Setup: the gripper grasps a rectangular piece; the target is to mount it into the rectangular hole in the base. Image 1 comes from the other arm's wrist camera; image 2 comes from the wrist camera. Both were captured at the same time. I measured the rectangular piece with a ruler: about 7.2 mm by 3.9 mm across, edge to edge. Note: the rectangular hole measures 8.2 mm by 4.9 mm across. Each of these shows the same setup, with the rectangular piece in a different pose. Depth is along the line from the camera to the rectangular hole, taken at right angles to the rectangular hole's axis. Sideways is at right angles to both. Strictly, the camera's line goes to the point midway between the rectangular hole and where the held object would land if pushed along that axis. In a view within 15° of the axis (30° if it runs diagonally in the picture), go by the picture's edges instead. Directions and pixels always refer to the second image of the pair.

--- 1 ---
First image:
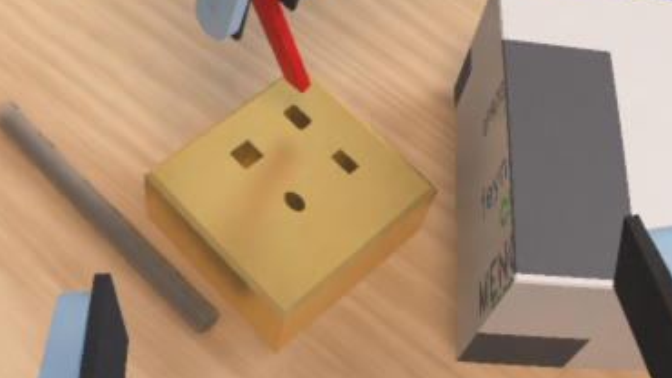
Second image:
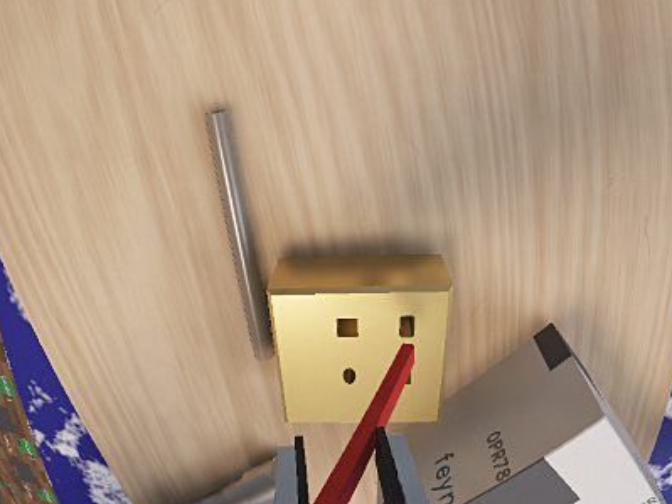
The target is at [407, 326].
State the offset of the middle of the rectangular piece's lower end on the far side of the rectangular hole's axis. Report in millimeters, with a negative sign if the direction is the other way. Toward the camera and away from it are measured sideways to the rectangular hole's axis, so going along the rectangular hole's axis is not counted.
-1

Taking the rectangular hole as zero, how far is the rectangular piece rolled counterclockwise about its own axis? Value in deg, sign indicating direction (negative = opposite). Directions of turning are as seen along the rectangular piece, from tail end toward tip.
0.9

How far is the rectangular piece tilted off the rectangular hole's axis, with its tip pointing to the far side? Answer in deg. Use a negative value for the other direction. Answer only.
9.3

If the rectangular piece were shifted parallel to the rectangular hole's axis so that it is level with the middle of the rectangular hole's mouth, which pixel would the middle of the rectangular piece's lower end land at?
[403, 324]

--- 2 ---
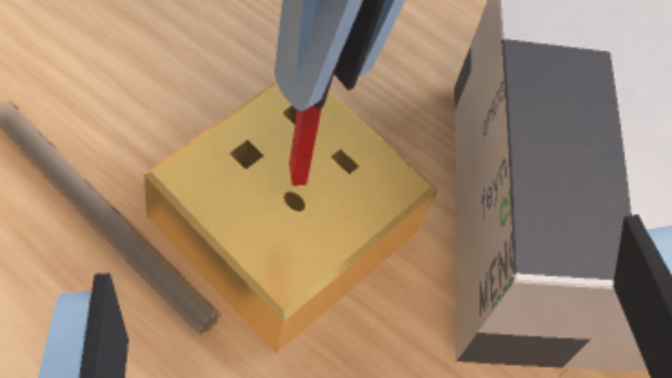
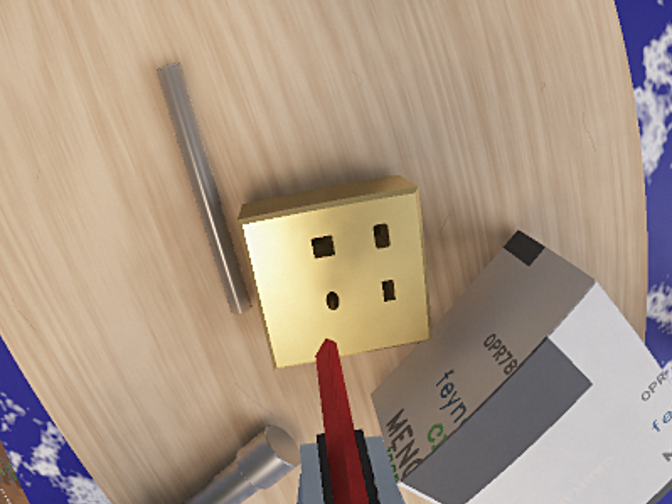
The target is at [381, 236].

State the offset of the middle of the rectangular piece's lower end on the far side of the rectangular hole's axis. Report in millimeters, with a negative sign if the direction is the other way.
17

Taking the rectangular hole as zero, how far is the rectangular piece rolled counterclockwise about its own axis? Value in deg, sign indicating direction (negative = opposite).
-37.2

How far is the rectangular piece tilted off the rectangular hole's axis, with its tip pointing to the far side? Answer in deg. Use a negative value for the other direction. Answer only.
0.3

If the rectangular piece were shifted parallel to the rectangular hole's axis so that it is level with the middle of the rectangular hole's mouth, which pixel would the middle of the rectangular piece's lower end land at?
[318, 312]

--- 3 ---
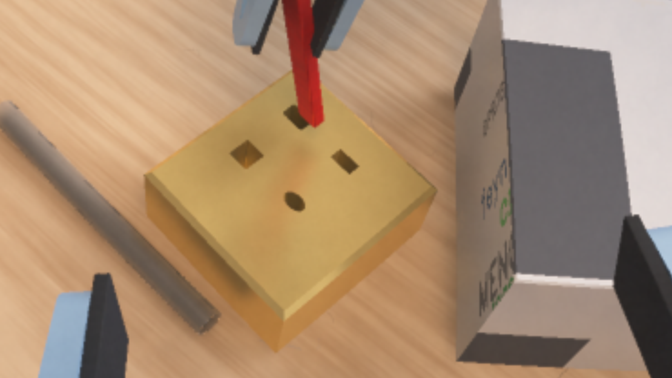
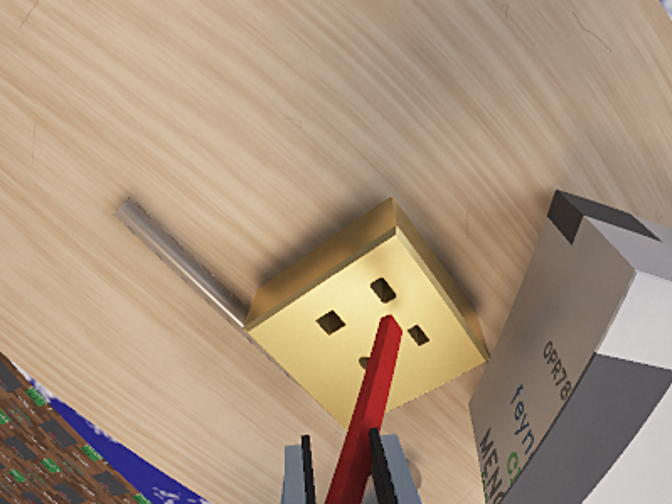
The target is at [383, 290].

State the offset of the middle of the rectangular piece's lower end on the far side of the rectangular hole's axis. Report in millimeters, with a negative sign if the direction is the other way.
6

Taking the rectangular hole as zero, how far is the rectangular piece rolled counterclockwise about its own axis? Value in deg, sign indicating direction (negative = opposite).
-3.0

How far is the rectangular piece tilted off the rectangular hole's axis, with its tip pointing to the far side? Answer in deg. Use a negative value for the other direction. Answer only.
-3.3

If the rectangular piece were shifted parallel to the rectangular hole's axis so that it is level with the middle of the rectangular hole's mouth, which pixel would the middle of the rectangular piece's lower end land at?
[390, 307]

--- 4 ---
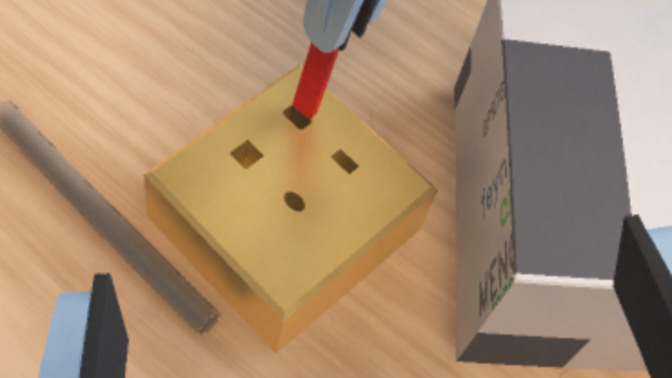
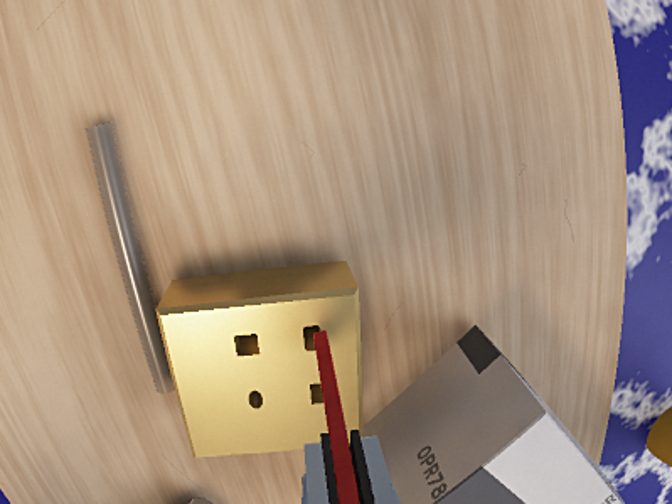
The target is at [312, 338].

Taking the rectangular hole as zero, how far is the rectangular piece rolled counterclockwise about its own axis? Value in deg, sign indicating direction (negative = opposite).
8.4

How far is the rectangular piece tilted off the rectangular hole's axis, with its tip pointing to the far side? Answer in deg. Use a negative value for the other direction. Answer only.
-5.0

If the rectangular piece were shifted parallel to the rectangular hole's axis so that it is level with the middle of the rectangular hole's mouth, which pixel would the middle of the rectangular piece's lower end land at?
[321, 338]

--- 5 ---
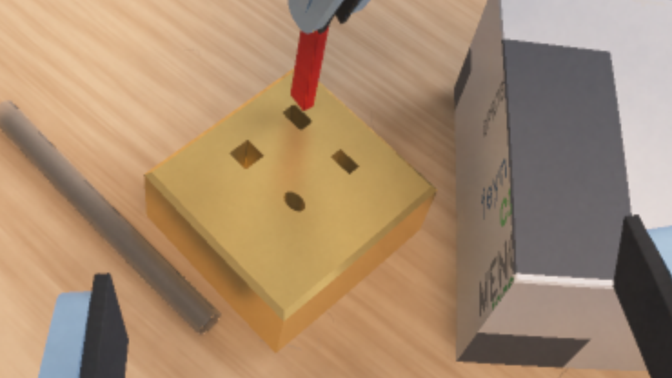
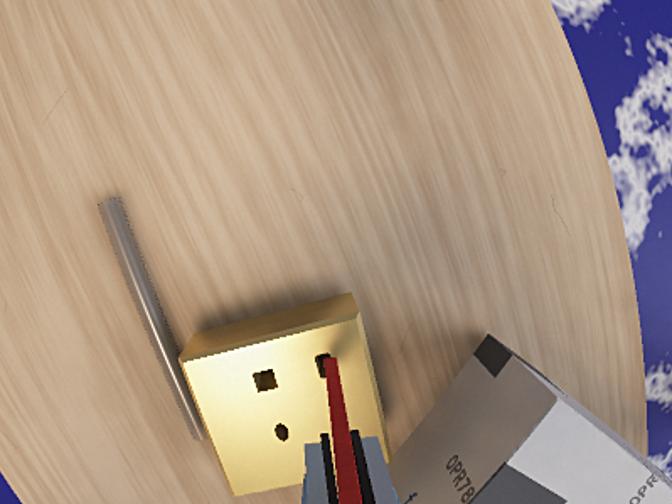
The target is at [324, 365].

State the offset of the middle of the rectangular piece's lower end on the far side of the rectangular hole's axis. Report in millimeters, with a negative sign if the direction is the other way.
-1

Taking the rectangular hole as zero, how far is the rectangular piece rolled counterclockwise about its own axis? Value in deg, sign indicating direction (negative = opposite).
-8.7

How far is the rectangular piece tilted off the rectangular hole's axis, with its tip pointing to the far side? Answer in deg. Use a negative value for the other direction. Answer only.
0.0

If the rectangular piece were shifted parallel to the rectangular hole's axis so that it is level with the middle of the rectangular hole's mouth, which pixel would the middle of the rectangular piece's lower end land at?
[330, 361]
